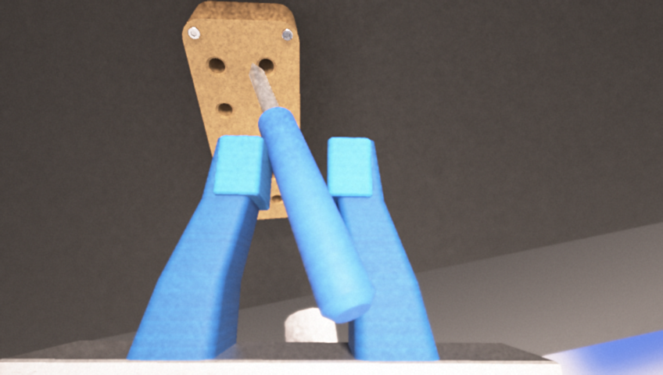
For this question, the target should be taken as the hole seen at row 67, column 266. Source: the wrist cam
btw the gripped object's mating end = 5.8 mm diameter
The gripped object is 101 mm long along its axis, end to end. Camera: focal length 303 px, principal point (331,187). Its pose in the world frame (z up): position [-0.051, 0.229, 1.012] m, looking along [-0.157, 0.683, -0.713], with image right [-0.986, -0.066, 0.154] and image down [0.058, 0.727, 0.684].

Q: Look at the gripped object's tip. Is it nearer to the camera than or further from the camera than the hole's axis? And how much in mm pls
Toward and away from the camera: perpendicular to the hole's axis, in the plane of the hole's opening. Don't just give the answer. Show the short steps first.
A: Leading end at (252,64), hole at (266,67)
Gap along the axis ≈ 27.2 mm
Pushed straight in, it lands at (254,40)
Its miss has a component of 24.8 px nearer to the camera
Scale that way ≈ 2.17 px/mm
Offset = 24.8 / 2.17 = 11.4 mm
Answer: Nearer, 11.4 mm
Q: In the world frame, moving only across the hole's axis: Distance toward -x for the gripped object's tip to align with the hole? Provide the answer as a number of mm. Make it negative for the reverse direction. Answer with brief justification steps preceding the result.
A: Move to the right ≈ 5.8 mm, along [-0.99, 0.13, 0.00]
Move further from the camera ≈ 11.4 mm, along [0.13, 0.99, 0.00]
x: 5.8 × -0.99 + 11.4 × 0.13 = -4.3 mm
Answer: 4.3
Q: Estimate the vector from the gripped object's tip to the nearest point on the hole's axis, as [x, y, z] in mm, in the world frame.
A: [-4.3, 12.1, 0.0]
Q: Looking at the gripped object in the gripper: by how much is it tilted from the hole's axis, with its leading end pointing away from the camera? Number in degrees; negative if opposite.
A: -3
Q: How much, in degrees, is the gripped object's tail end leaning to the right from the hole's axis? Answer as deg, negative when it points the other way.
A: 12
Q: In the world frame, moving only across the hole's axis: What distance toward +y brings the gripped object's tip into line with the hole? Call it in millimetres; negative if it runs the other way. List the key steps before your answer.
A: Move to the right ≈ 5.8 mm, along [-0.99, 0.13, 0.00]
Move further from the camera ≈ 11.4 mm, along [0.13, 0.99, 0.00]
y: 5.8 × 0.13 + 11.4 × 0.99 = 12.0 mm
Answer: 12.0
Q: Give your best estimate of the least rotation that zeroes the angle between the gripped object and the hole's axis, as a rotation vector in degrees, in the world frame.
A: [4, 12, 0]
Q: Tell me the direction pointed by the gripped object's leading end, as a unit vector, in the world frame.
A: [0.20, -0.07, -0.98]
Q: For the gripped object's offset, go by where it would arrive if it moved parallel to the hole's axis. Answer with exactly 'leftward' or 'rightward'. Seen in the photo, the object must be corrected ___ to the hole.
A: rightward
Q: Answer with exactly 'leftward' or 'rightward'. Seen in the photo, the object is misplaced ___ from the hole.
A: leftward
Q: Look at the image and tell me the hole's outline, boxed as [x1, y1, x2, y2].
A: [258, 59, 274, 74]
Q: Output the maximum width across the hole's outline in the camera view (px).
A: 16 px
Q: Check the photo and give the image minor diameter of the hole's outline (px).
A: 15 px
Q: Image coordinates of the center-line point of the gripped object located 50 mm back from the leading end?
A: (284,143)
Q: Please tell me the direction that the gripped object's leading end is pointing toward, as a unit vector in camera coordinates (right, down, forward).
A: [-0.34, -0.71, 0.62]
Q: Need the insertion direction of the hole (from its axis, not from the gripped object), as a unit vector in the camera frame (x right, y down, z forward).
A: [-0.15, -0.68, 0.71]
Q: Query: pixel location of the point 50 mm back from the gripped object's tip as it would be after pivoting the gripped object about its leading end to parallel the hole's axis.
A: (246,135)
